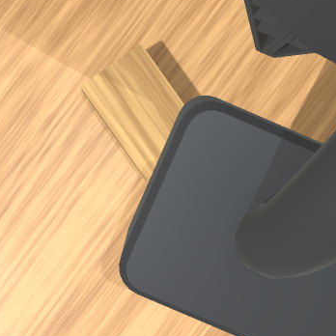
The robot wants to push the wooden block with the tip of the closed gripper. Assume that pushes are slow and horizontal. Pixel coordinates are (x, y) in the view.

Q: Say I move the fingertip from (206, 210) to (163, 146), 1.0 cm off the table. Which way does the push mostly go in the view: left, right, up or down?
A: up

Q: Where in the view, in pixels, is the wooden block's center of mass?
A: (143, 114)

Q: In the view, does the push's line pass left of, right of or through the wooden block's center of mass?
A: Through it

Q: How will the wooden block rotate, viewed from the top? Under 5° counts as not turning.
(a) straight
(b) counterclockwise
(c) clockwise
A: a
